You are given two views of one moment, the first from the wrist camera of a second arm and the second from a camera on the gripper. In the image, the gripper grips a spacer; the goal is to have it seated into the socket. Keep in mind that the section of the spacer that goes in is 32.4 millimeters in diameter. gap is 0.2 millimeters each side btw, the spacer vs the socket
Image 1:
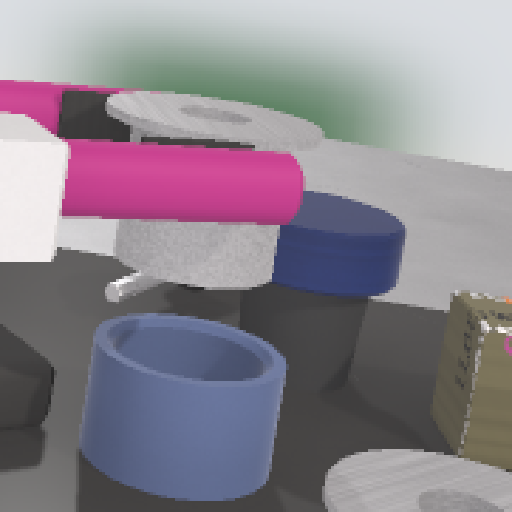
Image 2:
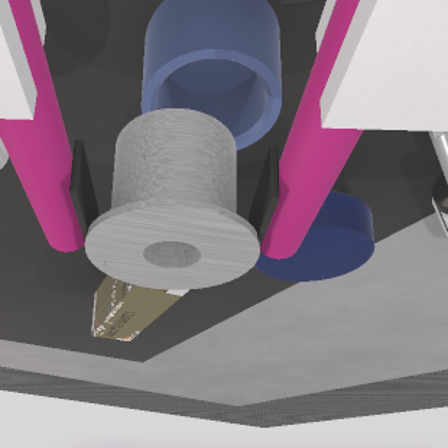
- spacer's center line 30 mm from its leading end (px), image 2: (171, 253)
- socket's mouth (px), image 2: (210, 109)
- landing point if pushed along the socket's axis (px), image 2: (178, 87)
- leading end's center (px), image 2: (175, 153)
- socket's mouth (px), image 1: (190, 347)
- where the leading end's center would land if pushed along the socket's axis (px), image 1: (176, 366)
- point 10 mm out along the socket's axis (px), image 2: (210, 137)
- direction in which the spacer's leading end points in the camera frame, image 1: [-0.14, 0.98, 0.12]
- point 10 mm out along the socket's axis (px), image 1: (197, 303)
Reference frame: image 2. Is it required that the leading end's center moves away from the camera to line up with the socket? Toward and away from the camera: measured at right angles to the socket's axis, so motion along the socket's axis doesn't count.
yes
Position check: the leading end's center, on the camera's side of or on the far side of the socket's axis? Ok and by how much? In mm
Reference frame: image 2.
camera's side, 8.4 mm
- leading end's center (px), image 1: (192, 262)
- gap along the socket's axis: 22.2 mm
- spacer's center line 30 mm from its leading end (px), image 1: (214, 117)
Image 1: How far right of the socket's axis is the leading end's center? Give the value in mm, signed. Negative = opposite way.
-2.3
